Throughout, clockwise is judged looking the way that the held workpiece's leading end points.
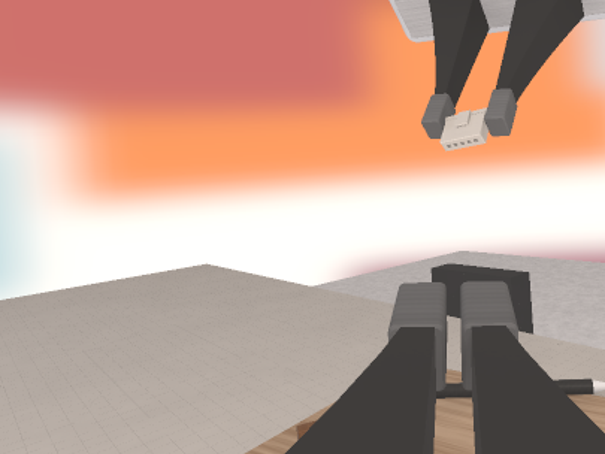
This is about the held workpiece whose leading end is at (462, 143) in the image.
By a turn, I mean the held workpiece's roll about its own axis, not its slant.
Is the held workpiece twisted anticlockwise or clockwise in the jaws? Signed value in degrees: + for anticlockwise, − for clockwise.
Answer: -8
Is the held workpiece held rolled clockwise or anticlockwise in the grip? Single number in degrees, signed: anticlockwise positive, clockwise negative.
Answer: -8
